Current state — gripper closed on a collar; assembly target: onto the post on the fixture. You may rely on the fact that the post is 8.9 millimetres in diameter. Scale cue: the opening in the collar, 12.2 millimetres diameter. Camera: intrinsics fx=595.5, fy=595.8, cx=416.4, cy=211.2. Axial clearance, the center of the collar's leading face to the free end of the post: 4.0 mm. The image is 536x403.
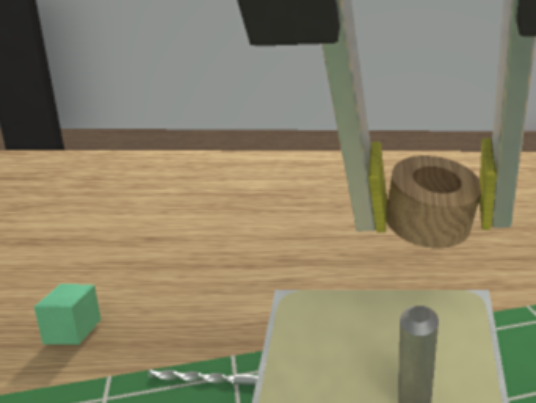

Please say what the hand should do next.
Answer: Swing the collar's rear end 7 degrees left and 4 degrees to the near side, pivoting on its leading end. Shift the collar 28.0 mm to the near side. Then guide it straight on.
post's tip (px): (419, 314)
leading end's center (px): (428, 221)
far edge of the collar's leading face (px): (429, 196)
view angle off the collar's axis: 55 degrees
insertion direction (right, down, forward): [-0.04, 0.77, 0.63]
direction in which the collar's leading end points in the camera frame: [-0.17, 0.80, 0.57]
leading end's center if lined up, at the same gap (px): (420, 302)
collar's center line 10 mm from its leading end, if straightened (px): (430, 190)
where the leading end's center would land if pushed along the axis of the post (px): (427, 232)
